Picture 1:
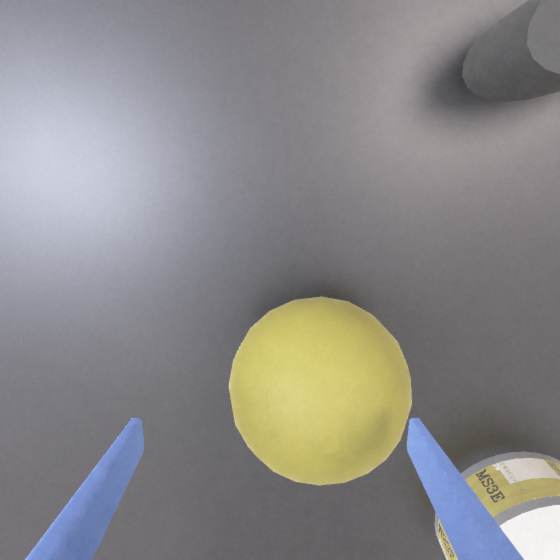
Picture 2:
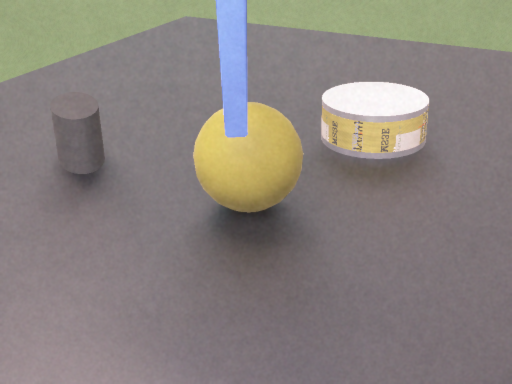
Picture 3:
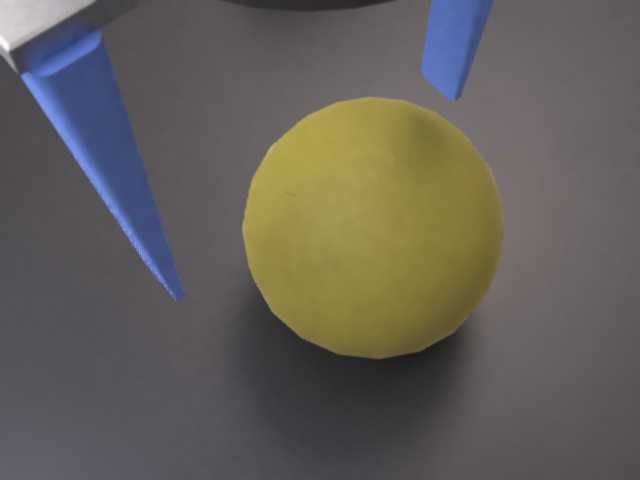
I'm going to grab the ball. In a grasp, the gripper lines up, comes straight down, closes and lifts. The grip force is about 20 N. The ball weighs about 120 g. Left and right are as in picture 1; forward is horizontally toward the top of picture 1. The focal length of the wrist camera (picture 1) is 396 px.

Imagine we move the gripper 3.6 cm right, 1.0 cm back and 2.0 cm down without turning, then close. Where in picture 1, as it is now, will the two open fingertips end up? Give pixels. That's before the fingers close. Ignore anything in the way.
(261, 420) and (484, 420)

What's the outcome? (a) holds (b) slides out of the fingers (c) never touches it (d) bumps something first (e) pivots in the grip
d

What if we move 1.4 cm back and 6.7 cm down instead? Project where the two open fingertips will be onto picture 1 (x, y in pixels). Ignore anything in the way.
(191, 369) and (361, 369)

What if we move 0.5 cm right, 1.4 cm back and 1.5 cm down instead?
(173, 439) and (404, 439)
